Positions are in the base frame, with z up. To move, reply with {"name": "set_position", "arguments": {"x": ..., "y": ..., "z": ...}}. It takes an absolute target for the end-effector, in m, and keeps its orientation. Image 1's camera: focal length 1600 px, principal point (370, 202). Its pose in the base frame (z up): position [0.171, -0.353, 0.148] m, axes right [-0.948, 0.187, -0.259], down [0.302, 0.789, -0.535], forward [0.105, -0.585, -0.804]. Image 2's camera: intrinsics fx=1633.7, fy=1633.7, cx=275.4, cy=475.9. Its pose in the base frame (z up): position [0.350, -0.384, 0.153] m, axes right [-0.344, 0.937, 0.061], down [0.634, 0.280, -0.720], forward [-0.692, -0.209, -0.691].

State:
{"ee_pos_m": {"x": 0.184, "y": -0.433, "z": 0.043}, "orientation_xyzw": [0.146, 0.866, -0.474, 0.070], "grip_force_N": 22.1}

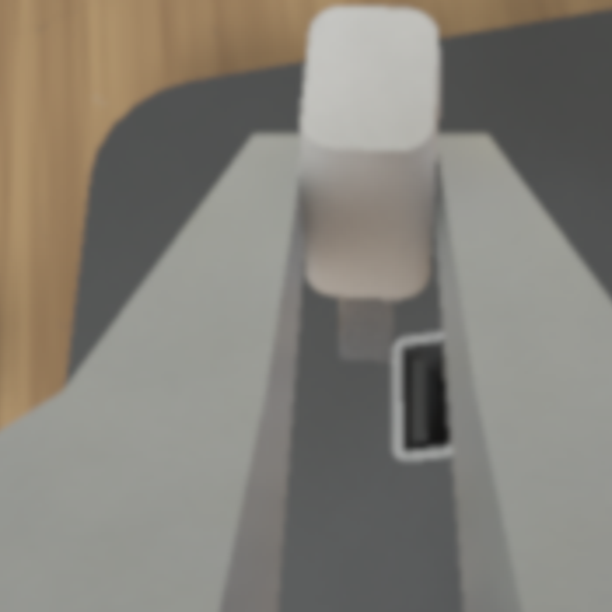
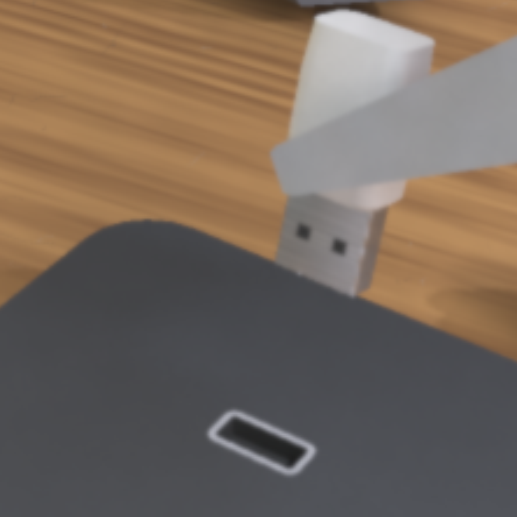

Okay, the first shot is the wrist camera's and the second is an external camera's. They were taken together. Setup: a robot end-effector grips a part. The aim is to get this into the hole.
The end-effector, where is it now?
{"x": 0.184, "y": -0.433, "z": 0.043}
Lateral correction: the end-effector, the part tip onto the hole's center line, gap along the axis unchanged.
{"name": "set_position", "arguments": {"x": 0.185, "y": -0.439, "z": 0.043}}
